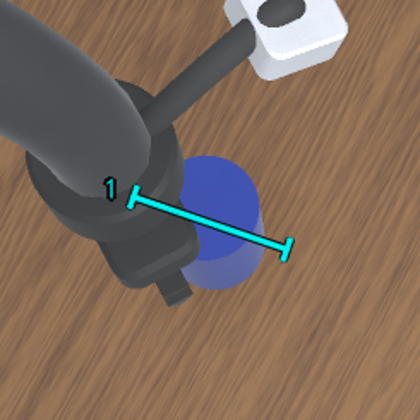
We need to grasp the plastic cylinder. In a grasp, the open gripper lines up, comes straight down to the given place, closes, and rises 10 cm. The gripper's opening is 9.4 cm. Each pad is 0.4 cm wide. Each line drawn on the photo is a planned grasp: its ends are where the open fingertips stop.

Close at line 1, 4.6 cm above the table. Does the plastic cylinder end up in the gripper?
Yes
